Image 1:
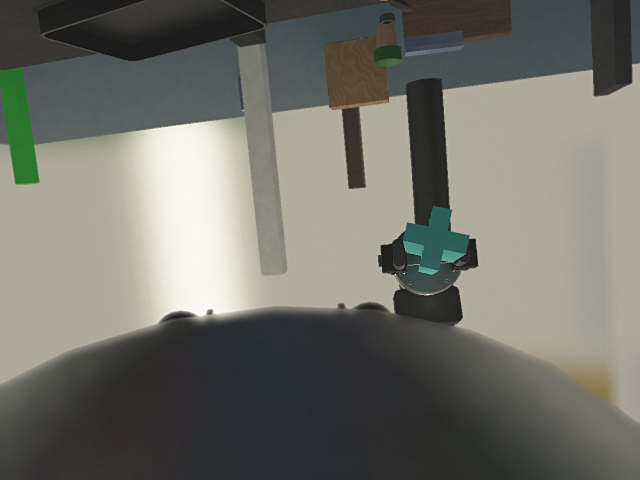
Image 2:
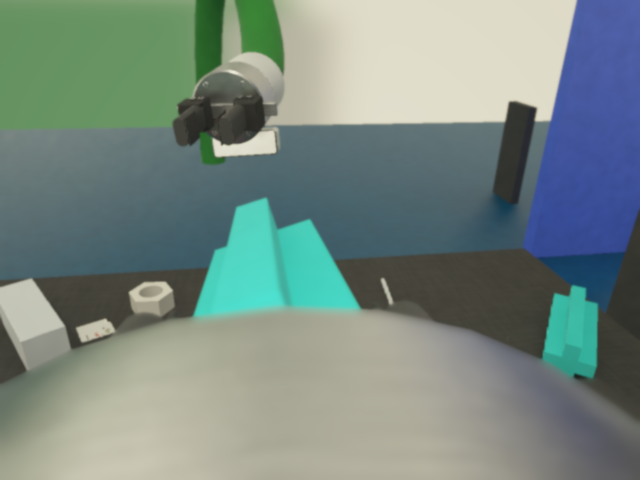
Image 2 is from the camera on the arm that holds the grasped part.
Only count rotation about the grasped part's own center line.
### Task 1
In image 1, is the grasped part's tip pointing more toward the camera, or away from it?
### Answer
Toward

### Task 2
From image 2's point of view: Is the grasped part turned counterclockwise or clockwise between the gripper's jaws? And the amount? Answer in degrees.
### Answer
17° counterclockwise

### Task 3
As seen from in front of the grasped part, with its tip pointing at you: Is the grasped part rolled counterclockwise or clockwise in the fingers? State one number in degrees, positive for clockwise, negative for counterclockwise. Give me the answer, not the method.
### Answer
17

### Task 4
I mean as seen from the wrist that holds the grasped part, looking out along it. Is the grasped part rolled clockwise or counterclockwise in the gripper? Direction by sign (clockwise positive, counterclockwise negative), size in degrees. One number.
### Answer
-17

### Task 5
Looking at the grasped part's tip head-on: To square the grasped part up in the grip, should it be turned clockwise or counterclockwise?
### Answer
Counterclockwise
